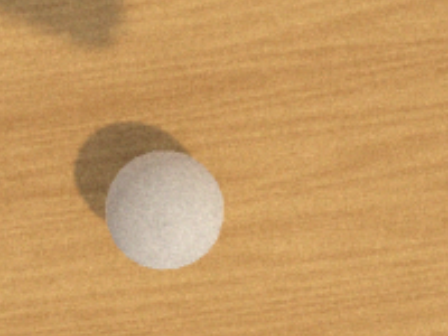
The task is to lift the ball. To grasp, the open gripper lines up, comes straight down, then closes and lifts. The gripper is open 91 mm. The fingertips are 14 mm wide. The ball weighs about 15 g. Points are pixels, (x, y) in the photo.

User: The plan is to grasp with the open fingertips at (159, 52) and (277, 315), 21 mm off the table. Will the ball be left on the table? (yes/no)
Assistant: yes
